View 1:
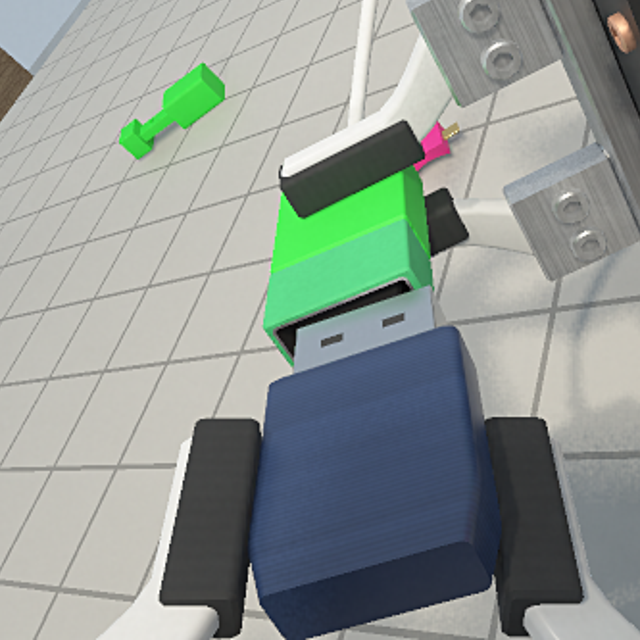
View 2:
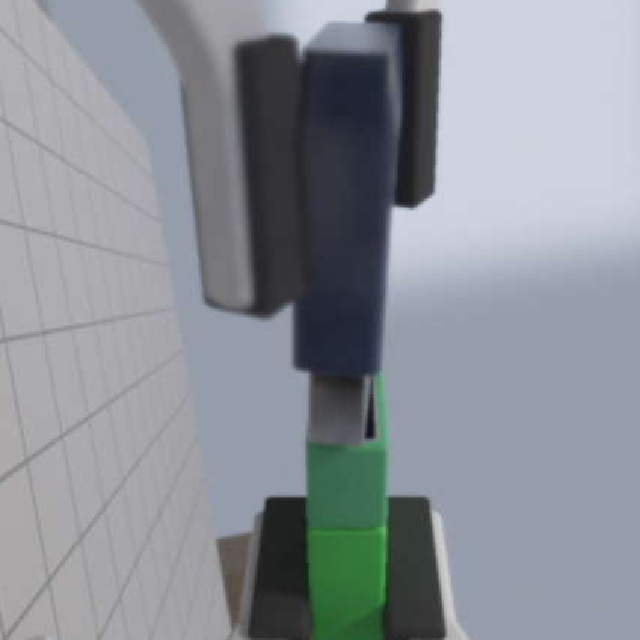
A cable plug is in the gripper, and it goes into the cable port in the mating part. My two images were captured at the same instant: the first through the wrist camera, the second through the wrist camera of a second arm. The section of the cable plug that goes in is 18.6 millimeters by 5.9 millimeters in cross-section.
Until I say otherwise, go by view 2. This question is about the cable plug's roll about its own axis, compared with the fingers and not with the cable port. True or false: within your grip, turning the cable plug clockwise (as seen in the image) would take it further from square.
False
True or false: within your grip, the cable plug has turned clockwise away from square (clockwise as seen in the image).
False
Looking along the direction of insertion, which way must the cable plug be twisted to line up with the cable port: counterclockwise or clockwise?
counterclockwise
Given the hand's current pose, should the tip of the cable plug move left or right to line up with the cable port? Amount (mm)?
0 mm
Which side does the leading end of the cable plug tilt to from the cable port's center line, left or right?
Left
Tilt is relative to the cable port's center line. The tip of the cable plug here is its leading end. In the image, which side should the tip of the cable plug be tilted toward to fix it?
Right
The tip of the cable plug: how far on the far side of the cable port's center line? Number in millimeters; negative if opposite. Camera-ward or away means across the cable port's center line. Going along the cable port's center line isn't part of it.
-3
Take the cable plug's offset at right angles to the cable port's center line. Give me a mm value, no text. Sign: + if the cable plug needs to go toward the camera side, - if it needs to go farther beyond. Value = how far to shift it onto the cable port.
-3
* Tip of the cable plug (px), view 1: (371, 323)
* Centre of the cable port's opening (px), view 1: (349, 321)
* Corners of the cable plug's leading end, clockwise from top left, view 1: (296, 328), (430, 283), (446, 317), (314, 360)
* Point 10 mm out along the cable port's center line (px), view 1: (348, 375)
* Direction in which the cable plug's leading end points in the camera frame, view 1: [-0.01, -0.47, 0.88]
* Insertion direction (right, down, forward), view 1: [-0.01, -0.50, 0.86]
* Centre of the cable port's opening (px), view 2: (347, 391)
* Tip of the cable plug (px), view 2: (343, 395)
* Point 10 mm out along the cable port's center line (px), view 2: (347, 317)
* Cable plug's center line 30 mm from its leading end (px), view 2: (353, 137)
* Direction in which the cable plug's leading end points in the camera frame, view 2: [-0.03, 0.89, 0.46]
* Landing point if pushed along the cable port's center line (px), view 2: (343, 405)
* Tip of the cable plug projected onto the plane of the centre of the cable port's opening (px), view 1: (370, 316)
